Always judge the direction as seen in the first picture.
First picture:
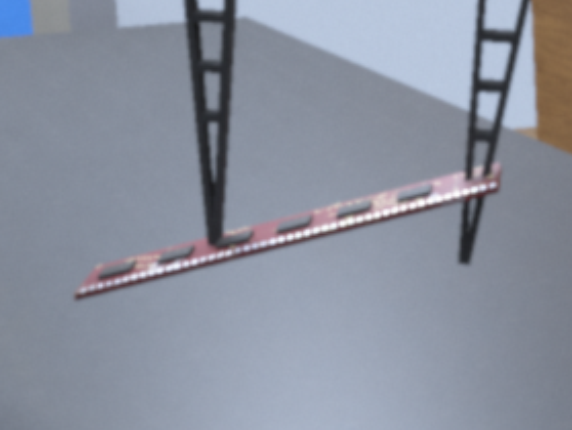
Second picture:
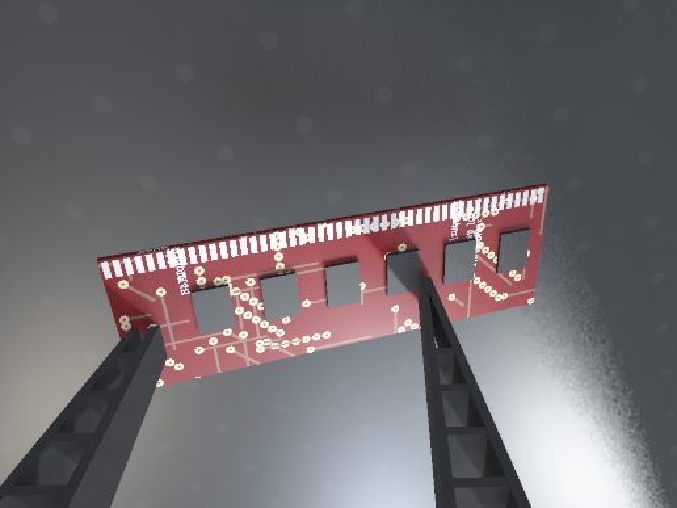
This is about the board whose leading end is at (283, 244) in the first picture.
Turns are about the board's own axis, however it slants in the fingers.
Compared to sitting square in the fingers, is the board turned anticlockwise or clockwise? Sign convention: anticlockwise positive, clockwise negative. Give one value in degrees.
19

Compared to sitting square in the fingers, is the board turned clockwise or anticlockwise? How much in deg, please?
anticlockwise, 19°
